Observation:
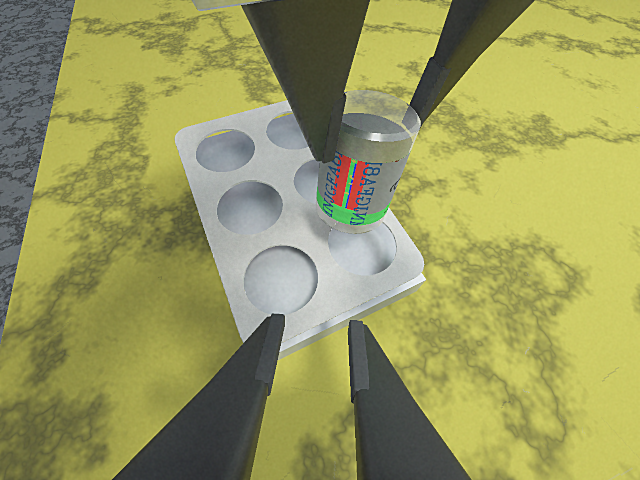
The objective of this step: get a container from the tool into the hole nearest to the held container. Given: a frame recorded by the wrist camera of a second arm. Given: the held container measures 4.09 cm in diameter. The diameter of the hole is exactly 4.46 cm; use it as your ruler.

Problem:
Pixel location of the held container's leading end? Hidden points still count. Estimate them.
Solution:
[349, 209]
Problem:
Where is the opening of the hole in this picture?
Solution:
[362, 242]
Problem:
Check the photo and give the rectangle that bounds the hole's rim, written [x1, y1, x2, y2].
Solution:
[328, 213, 396, 275]
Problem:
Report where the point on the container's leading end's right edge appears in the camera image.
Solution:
[380, 218]
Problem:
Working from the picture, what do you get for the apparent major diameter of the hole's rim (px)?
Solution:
70 px
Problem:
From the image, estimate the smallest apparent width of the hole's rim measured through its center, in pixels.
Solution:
60 px
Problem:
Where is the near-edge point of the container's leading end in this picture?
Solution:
[341, 231]
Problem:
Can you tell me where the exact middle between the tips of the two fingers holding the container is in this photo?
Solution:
[369, 140]
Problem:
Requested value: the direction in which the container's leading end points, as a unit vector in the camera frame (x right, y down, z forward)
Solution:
[-0.09, 0.62, 0.78]
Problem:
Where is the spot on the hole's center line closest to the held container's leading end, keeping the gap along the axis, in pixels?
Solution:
[369, 224]
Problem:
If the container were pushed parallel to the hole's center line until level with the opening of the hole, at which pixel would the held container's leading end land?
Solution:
[344, 228]
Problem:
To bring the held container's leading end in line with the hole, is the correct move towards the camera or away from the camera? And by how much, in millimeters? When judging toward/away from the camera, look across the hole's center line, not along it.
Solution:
Towards, 6 mm
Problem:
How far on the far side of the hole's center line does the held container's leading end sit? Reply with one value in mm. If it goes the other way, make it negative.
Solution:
6
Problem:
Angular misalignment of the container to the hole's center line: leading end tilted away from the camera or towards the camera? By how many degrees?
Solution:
Towards, 11°
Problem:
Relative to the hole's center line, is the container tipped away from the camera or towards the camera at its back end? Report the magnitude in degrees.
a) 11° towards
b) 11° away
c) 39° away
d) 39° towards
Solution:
b
